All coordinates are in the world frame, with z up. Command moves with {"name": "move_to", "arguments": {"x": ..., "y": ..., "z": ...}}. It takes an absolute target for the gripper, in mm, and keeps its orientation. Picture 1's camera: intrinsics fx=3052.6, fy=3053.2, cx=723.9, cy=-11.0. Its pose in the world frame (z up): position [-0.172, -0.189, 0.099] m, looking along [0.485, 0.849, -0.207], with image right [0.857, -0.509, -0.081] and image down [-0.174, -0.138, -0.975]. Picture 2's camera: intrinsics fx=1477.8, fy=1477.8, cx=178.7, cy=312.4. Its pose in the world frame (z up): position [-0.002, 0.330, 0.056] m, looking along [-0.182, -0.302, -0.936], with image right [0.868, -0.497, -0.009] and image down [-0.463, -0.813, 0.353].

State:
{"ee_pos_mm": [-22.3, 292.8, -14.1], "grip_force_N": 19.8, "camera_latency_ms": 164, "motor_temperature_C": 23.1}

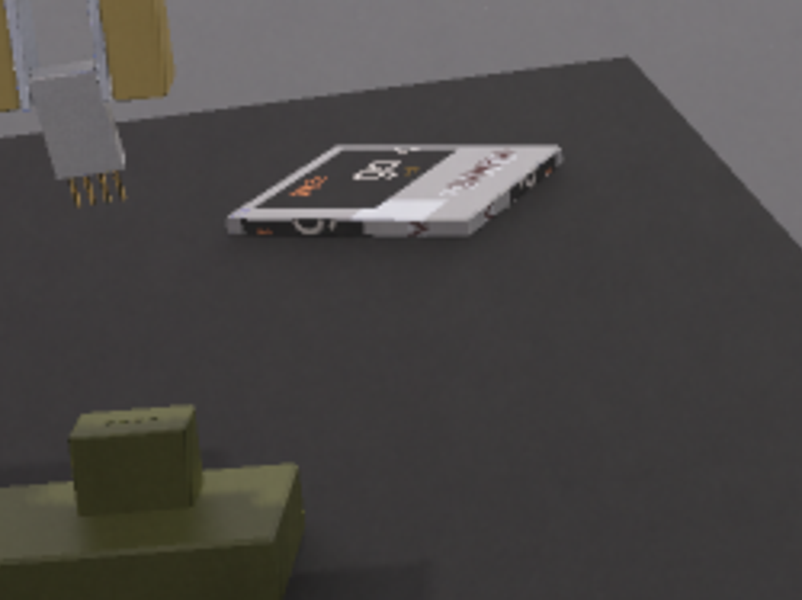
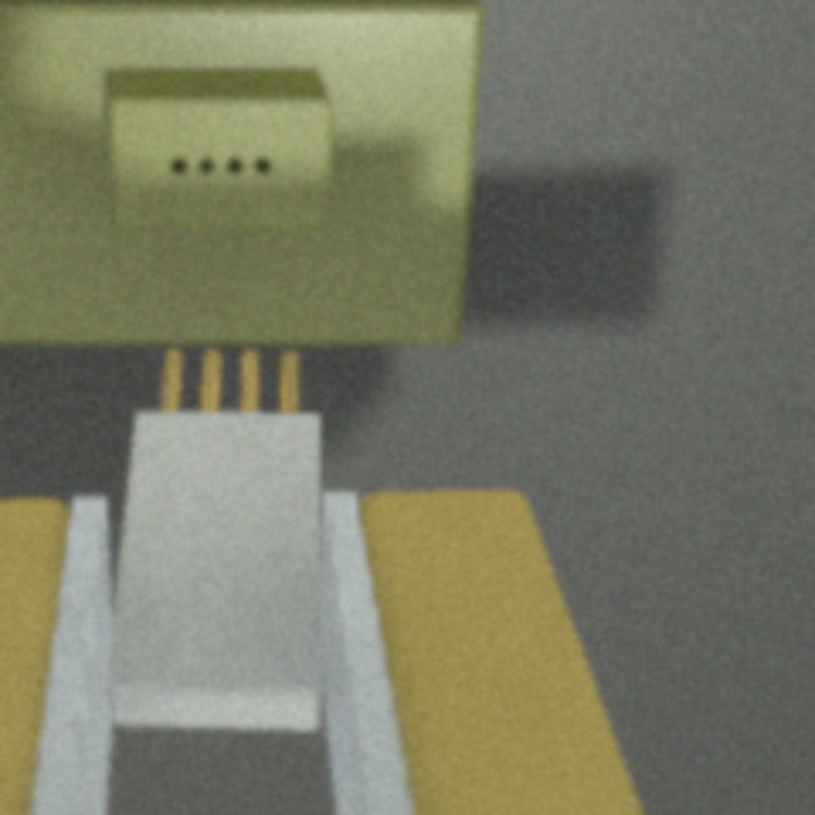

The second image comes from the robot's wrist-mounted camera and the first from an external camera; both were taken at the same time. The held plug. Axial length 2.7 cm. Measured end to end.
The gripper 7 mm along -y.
{"name": "move_to", "arguments": {"x": -22.3, "y": 285.8, "z": -14.1}}
